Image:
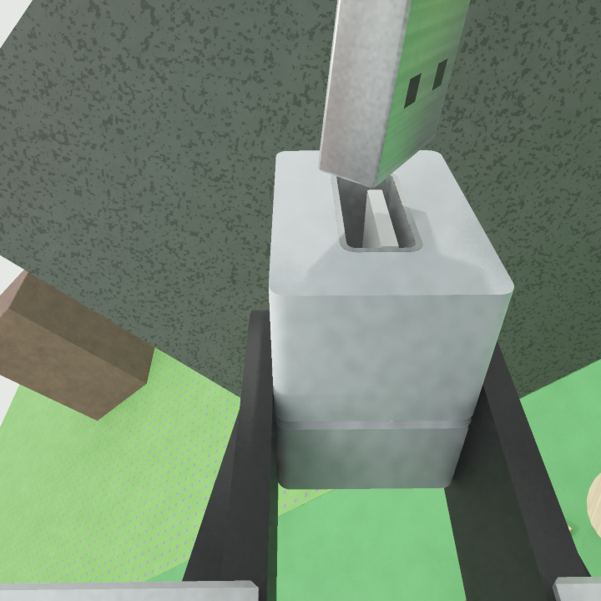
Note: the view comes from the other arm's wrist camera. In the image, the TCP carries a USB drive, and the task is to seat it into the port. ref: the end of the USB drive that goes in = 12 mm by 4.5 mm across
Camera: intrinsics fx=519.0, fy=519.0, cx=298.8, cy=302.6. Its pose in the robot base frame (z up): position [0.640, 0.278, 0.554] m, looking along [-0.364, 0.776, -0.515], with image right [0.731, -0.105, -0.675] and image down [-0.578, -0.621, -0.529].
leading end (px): [380, 153]
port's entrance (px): [372, 207]
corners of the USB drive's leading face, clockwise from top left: [315, 170], [385, 125], [435, 139], [374, 191]
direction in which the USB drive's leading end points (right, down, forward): [-0.09, 0.77, 0.63]
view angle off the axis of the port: 62.1 deg
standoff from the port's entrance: 5.3 mm
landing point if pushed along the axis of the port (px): [374, 216]
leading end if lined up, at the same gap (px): [378, 146]
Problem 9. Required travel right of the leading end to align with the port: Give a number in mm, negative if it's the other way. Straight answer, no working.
-0.2
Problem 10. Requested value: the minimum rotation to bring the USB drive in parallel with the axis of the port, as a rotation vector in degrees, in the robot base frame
[-1, -5, 1]
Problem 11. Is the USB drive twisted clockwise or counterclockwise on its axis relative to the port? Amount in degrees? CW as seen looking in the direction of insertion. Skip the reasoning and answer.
clockwise, 31.8 deg
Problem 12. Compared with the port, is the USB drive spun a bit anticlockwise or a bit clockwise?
clockwise
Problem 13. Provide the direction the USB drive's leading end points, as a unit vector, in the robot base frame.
[-0.74, 0.01, -0.67]
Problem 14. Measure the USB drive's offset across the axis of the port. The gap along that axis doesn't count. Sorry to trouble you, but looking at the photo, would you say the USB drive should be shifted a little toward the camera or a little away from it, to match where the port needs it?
away
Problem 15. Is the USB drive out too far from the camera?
No
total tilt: 5.1 deg
